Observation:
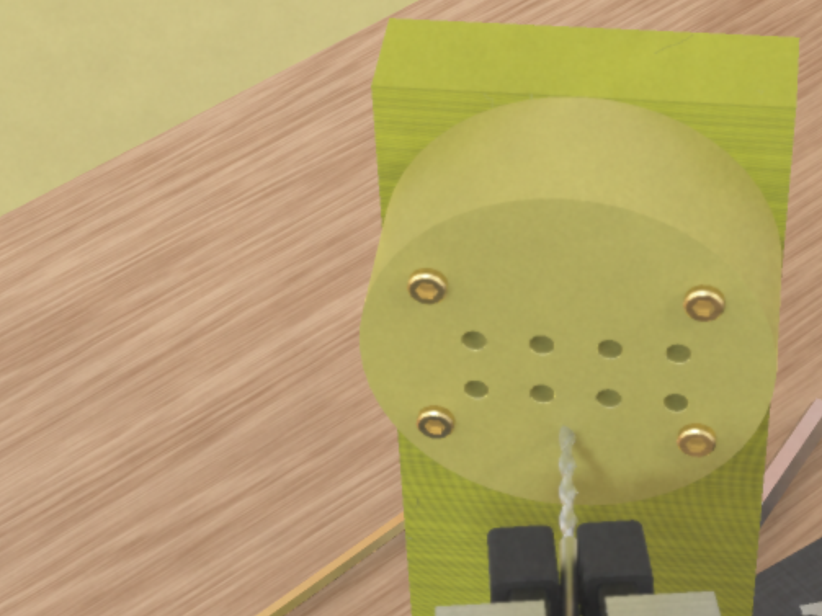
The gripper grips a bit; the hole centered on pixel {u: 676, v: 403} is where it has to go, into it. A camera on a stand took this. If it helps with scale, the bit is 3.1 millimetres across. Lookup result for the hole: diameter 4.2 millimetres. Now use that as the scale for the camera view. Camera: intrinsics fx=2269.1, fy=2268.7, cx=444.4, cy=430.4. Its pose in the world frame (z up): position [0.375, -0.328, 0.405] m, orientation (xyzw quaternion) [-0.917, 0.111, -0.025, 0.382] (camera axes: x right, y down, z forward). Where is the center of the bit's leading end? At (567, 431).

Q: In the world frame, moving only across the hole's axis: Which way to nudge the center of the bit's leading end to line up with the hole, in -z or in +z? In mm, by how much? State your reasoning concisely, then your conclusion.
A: Move right ≈ 18.0 mm, along [0.93, -0.35, -0.07]
Move away from the camera ≈ -9.5 mm, along [-0.06, 0.02, -1.00]
z: 18.0 × -0.07 + -9.5 × -1.0 = 8.2 mm
Final answer: 8.2 mm +z

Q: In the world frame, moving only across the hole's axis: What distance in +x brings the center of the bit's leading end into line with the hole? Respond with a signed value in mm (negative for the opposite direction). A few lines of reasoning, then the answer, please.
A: Move right ≈ 18.0 mm, along [0.93, -0.35, -0.07]
Move away from the camera ≈ -9.5 mm, along [-0.06, 0.02, -1.00]
x: 18.0 × 0.93 + -9.5 × -0.06 = 17.3 mm
Final answer: 17.3

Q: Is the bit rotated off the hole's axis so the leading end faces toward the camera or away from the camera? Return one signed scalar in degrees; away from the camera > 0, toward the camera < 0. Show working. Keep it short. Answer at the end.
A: Leading end at (567, 431)
30 mm back along its center line: (569, 540)
If it were straight, that would be at (549, 559)
The difference has a component of 18.6 px toward the camera
At about 4.05 px/mm, that's 18.6 / 4.05 = 4.6 mm
Its rear end leans asin(4.6 / 30) = 9° that way, so its leading end points away from the camera
Final answer: 9

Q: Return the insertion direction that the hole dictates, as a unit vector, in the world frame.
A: [0.35, 0.94, 0.00]

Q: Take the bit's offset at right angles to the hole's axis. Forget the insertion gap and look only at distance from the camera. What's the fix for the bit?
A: Move it toward the camera.

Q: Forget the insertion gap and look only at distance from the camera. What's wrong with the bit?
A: Too far from the camera.

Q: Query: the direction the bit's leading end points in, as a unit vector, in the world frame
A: [0.25, 0.96, -0.15]

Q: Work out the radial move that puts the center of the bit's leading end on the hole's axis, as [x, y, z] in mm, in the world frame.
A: [17.4, -6.6, 8.3]

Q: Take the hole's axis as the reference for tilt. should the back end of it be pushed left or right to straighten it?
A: left

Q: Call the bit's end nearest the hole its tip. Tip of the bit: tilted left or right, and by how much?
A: Left by 5°

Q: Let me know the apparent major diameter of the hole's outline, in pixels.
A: 25

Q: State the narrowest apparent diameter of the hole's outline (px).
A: 18

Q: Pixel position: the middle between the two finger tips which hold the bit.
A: (566, 568)

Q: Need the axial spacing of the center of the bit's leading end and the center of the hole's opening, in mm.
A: 0.3

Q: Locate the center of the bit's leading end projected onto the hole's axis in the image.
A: (675, 404)

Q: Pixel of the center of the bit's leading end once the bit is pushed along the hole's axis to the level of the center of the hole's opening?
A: (567, 430)
